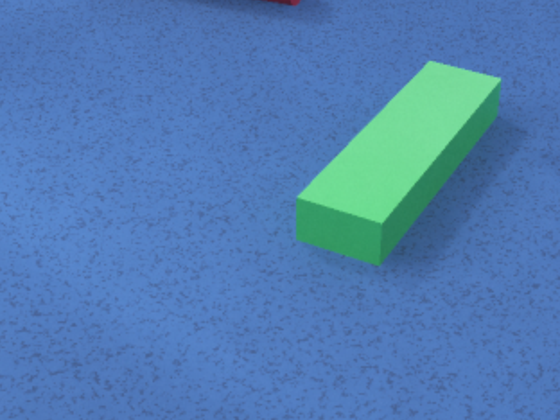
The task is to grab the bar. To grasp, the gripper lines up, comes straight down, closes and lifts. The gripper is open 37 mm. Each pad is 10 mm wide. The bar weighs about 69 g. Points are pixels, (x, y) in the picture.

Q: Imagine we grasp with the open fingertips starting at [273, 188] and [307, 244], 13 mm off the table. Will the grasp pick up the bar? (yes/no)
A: no
